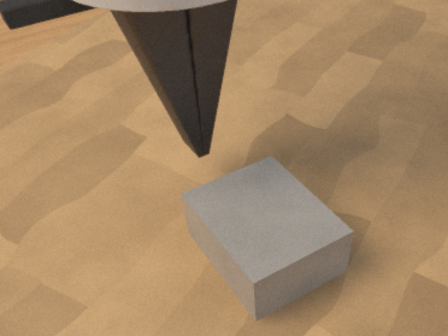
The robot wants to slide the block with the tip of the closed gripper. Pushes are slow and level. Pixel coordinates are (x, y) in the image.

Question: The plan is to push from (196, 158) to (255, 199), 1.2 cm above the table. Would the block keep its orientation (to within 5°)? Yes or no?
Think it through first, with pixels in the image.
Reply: In the image, it goes mostly right.
The center of mass is at (264, 232).
The push's line passes above the center of mass.
Pushing right, above the center of mass, turns it clockwise.
Answer: No
